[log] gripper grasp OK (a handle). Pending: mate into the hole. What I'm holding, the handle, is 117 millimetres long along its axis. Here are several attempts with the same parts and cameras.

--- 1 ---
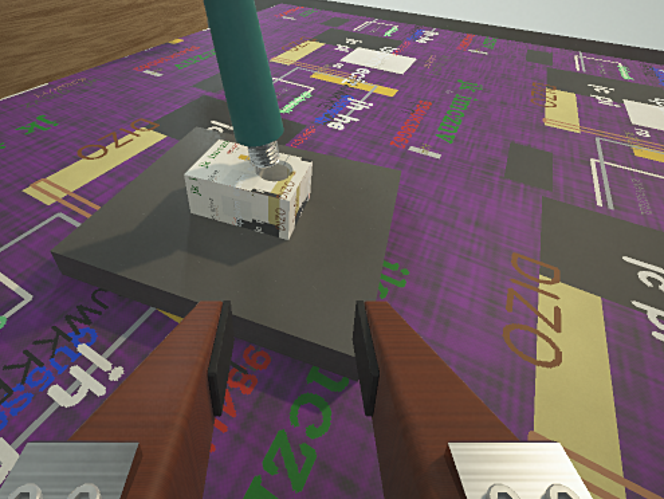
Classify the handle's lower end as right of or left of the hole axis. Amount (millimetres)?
4.5 mm left
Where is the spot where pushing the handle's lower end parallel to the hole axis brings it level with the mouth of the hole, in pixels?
(265, 164)
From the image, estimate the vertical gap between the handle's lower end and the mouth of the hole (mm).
2.5

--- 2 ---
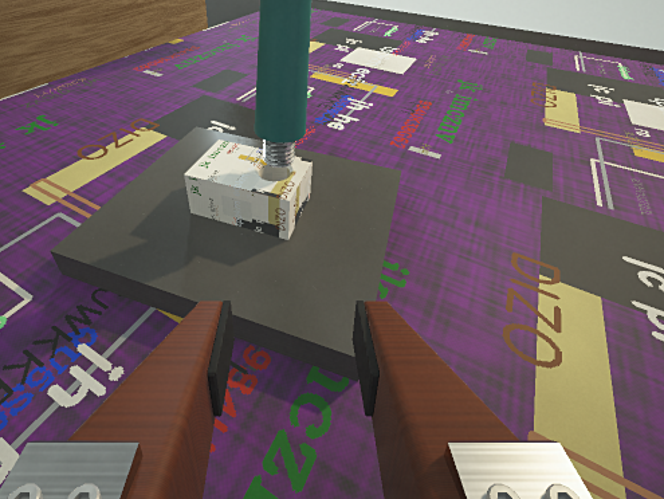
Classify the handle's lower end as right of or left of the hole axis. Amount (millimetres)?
2.3 mm right
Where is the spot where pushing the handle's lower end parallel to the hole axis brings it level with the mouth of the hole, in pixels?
(278, 171)
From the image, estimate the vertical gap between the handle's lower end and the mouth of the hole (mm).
7.4

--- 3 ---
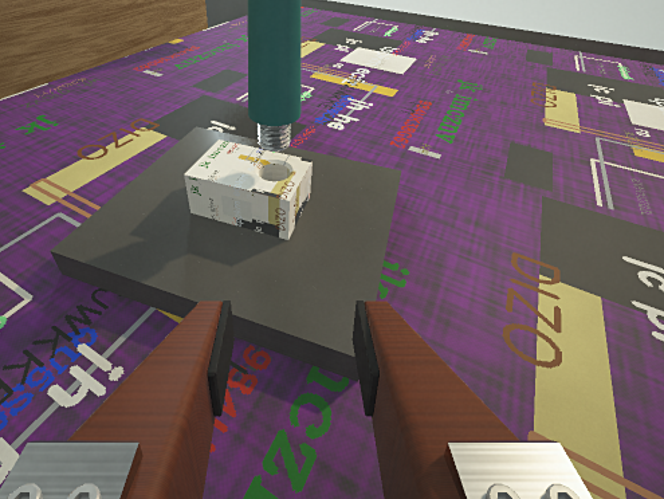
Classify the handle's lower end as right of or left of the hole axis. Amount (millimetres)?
0.0 mm
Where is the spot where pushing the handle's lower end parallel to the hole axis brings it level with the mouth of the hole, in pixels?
(274, 170)
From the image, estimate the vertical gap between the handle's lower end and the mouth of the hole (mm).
16.1

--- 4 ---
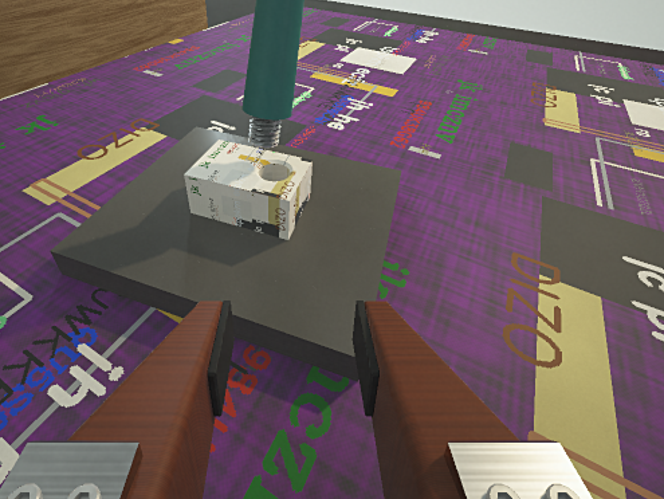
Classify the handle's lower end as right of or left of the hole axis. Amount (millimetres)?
5.6 mm left
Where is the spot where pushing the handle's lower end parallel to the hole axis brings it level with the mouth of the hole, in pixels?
(263, 161)
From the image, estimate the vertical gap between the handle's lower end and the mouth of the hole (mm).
12.3

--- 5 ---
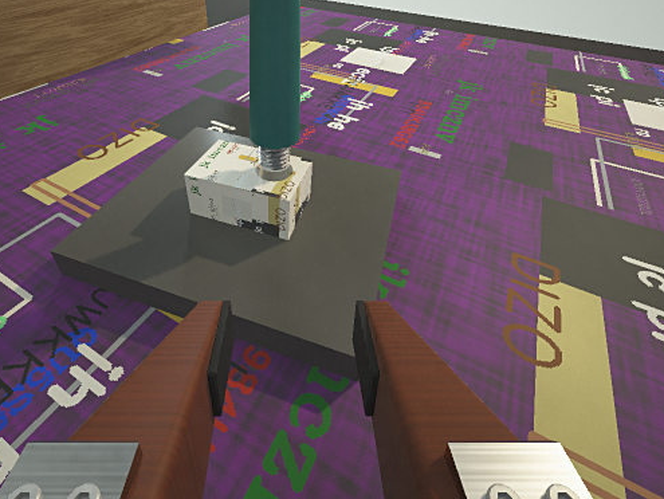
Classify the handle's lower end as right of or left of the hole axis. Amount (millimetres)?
0.1 mm right
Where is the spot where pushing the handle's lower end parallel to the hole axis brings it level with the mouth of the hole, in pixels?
(274, 170)
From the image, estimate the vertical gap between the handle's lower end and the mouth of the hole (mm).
4.0

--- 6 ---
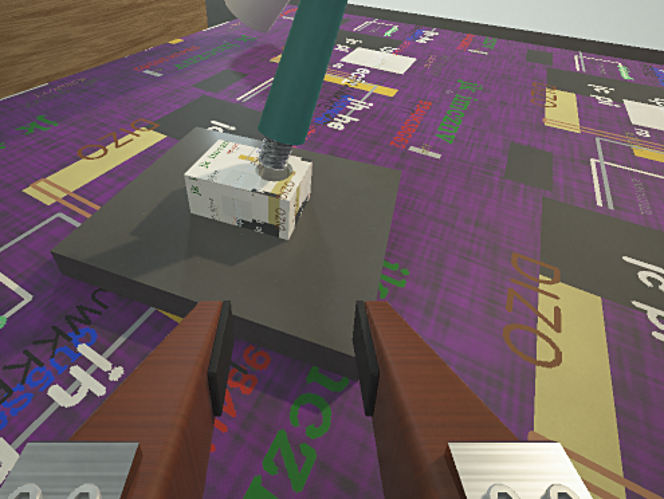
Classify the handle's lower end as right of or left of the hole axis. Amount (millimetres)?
1.3 mm left
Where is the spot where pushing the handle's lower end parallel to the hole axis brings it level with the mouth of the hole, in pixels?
(271, 168)
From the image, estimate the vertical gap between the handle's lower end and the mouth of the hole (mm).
3.2

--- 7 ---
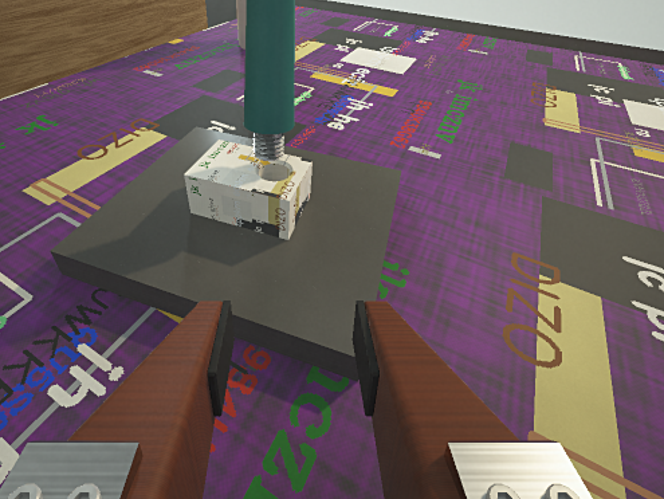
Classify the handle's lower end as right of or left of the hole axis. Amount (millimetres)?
2.9 mm left
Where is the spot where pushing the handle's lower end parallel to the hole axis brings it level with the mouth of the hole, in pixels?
(268, 167)
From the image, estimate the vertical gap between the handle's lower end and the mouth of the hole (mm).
7.7
